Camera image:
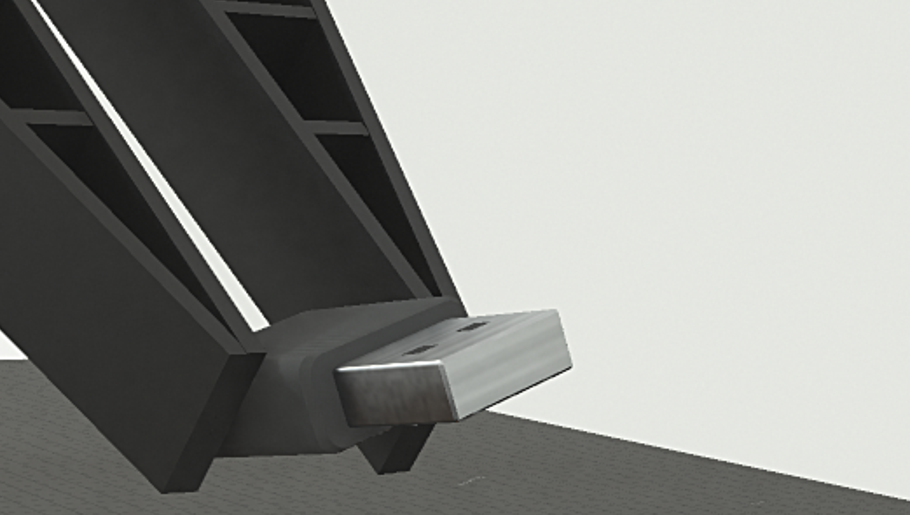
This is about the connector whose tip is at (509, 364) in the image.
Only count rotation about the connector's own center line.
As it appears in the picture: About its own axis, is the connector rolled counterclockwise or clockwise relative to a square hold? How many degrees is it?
16 deg counterclockwise
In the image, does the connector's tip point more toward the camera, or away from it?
toward
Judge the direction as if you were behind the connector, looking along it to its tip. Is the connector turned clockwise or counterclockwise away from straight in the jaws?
clockwise
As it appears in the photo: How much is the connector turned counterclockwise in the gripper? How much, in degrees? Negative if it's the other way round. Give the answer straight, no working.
+16
